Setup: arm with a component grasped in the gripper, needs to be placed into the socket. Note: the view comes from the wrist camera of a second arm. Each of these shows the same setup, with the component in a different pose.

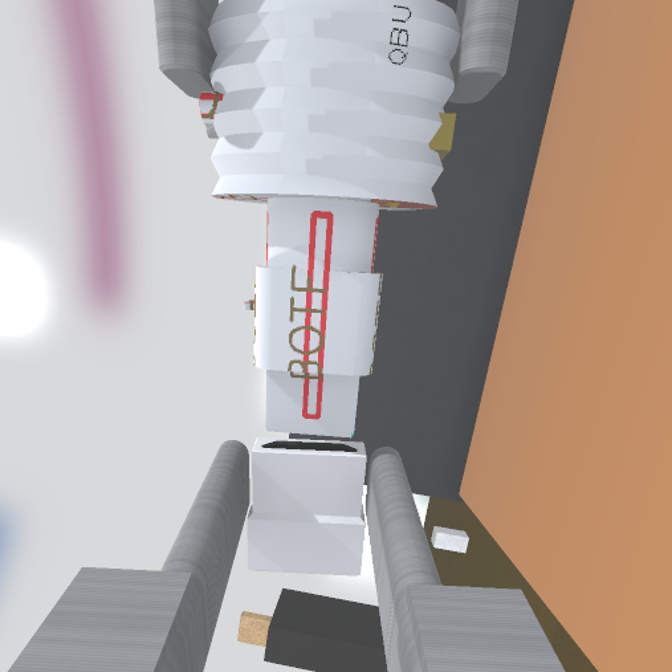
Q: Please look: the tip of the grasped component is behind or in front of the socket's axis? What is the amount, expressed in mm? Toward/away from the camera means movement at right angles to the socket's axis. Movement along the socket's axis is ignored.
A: 0.0 mm
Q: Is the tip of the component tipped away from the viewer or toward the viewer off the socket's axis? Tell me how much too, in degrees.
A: toward, 2°
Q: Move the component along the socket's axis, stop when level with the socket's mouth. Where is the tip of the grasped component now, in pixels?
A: (308, 445)
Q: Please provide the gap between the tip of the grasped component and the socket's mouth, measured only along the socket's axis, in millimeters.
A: 4.0 mm

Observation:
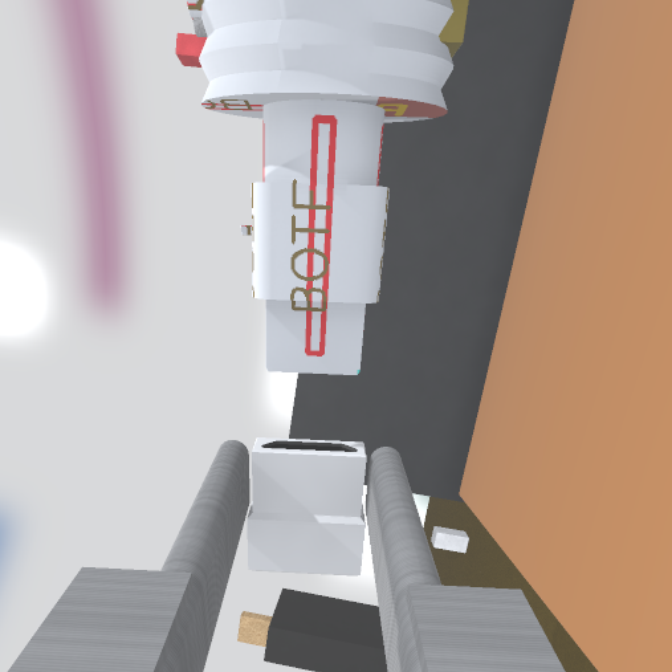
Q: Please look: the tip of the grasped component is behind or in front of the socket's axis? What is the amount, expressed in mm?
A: behind, 0.4 mm
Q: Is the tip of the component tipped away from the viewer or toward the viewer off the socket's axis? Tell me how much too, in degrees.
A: 0°
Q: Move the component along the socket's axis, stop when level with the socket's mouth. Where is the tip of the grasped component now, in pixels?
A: (309, 445)
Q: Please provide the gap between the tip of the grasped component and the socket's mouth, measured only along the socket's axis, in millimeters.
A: 20.8 mm

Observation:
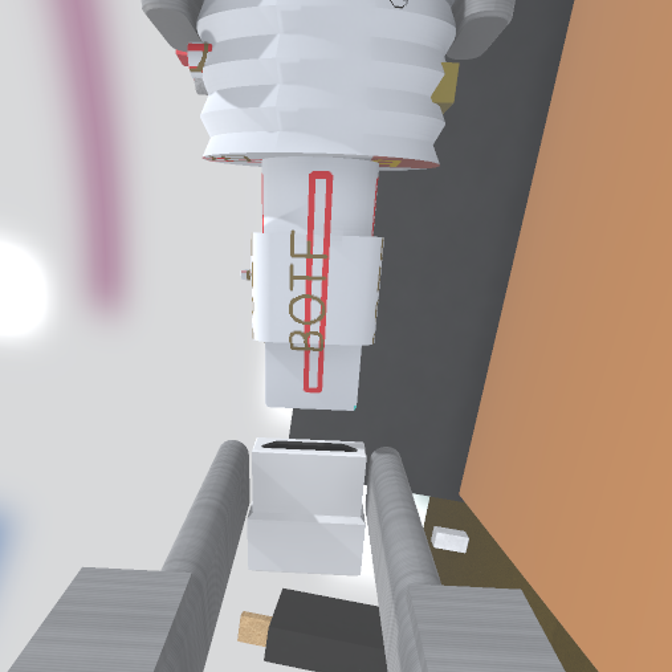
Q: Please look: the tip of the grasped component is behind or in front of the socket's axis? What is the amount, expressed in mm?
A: 0.0 mm
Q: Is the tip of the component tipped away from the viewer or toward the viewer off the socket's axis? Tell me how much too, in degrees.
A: 0°
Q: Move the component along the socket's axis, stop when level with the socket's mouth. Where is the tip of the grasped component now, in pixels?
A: (309, 445)
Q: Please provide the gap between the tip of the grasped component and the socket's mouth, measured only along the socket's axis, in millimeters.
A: 11.4 mm

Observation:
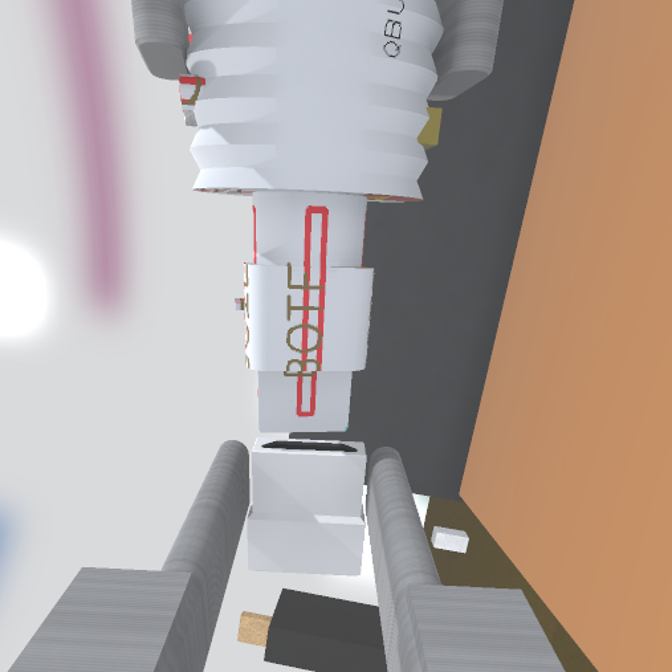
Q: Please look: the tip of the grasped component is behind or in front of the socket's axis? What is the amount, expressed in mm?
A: in front, 0.9 mm
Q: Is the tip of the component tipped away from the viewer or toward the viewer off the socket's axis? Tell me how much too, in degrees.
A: 0°
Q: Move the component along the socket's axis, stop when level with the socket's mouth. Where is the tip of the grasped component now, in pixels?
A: (302, 446)
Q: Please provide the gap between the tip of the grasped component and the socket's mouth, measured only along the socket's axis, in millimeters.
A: 5.0 mm

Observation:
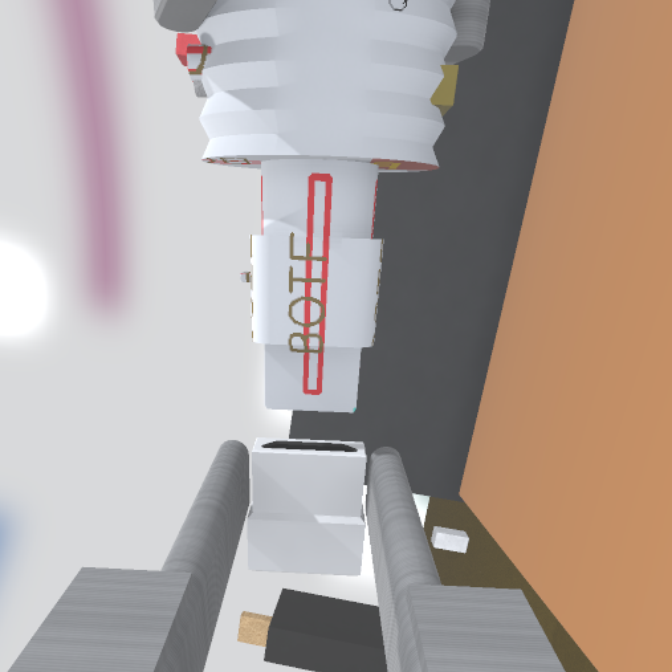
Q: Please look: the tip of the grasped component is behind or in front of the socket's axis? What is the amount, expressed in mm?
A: in front, 0.3 mm
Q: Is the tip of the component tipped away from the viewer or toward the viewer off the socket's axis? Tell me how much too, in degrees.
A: 0°
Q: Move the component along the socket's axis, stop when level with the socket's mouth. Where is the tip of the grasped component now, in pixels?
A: (308, 446)
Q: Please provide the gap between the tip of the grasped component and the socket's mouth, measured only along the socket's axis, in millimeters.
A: 10.9 mm

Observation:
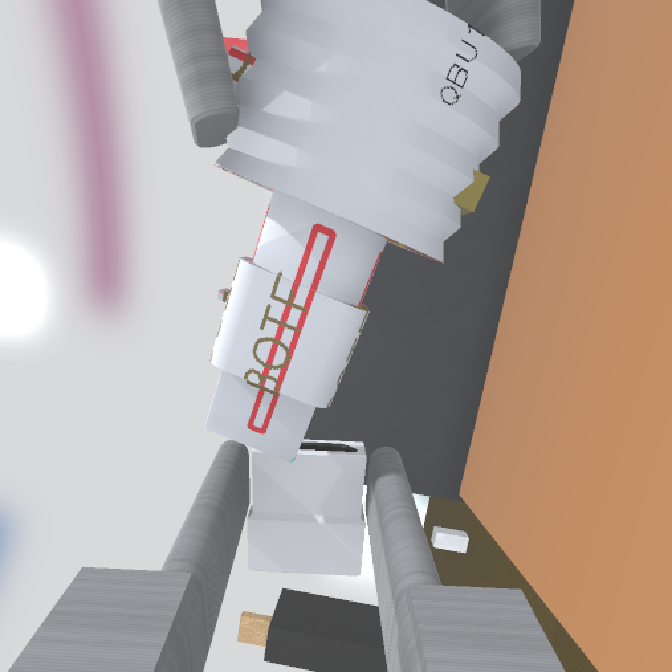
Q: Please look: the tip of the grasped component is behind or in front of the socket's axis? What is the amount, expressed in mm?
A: in front, 8.6 mm
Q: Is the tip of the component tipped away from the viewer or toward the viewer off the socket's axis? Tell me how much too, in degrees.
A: away, 2°
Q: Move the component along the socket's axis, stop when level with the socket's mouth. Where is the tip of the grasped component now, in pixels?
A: (250, 457)
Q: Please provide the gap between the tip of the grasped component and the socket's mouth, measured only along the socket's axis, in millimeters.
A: 3.9 mm

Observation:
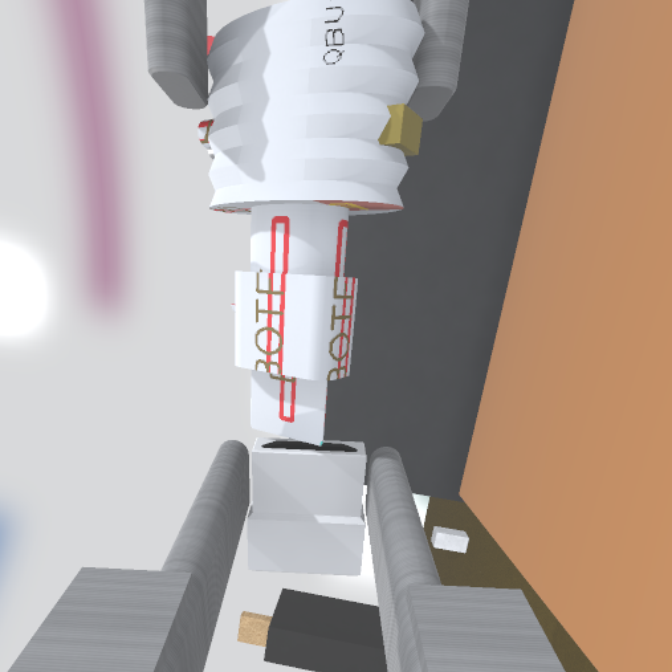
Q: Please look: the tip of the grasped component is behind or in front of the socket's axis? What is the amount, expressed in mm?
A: behind, 0.6 mm
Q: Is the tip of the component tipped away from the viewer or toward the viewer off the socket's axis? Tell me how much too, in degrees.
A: toward, 4°
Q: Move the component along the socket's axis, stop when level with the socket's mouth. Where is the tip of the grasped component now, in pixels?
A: (288, 444)
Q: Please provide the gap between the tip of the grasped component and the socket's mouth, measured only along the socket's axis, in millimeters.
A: 2.7 mm

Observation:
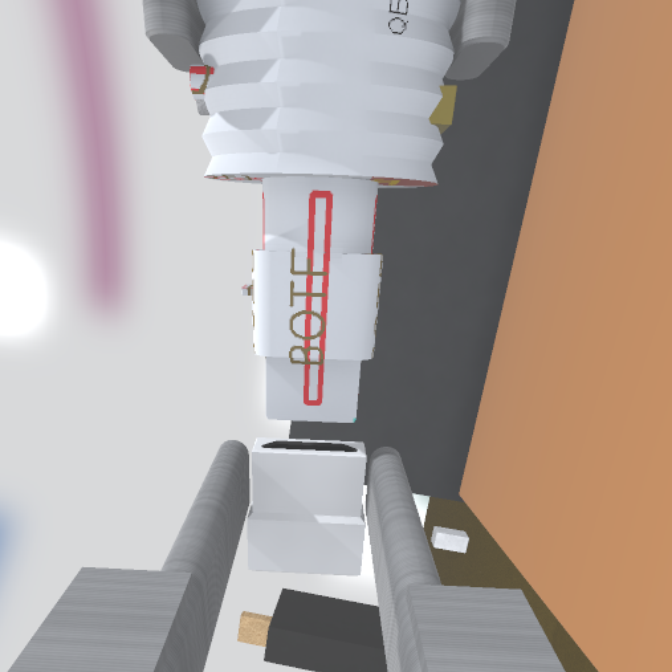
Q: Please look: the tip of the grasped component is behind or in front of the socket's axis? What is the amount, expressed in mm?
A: 0.0 mm
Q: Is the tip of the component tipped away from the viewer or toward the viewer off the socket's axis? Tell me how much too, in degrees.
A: 0°
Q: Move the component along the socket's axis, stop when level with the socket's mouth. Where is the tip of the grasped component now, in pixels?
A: (309, 445)
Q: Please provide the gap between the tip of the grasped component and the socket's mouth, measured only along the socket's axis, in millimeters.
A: 7.9 mm
